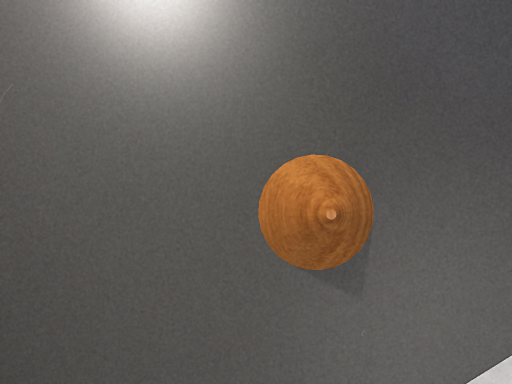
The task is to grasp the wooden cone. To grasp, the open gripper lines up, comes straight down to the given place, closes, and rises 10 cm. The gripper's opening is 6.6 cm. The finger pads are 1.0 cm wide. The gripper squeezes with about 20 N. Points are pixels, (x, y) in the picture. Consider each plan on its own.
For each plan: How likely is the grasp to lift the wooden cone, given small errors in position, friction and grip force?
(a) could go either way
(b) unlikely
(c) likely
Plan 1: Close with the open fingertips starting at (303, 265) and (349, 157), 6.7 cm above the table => a
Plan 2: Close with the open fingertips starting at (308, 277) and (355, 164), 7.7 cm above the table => b
